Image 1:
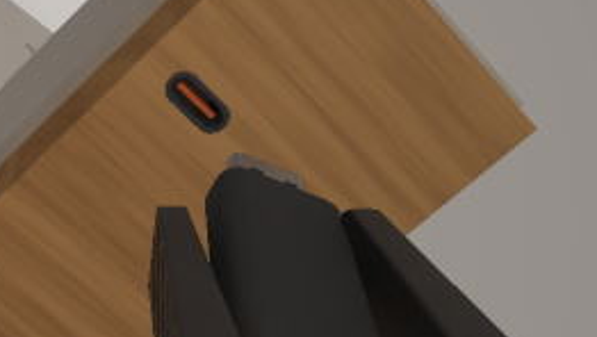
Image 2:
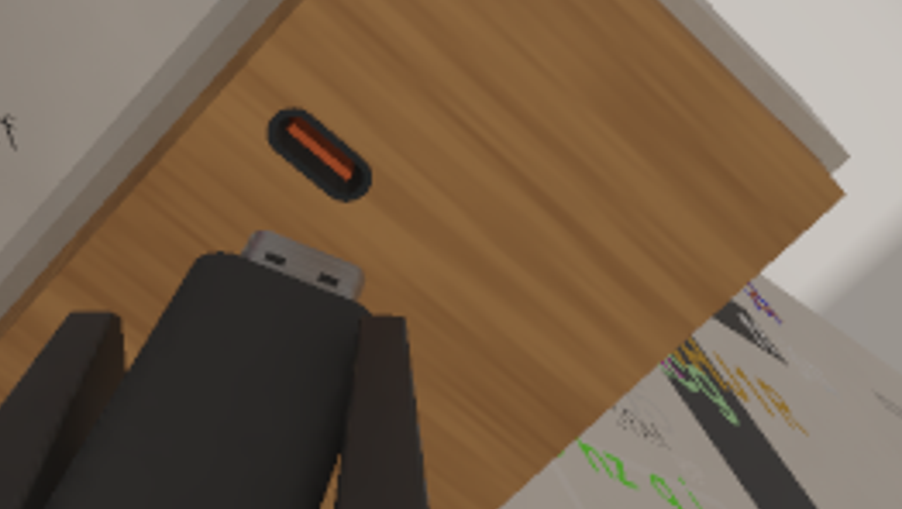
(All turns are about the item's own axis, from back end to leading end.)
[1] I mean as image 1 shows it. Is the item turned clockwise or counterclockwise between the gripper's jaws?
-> Clockwise
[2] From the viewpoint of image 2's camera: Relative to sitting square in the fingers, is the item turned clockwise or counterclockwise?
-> Clockwise
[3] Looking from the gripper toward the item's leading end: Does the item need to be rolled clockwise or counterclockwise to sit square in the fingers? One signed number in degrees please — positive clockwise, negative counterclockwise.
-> -19
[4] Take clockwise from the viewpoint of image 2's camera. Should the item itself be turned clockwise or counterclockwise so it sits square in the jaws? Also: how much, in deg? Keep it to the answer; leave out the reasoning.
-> 19° counterclockwise
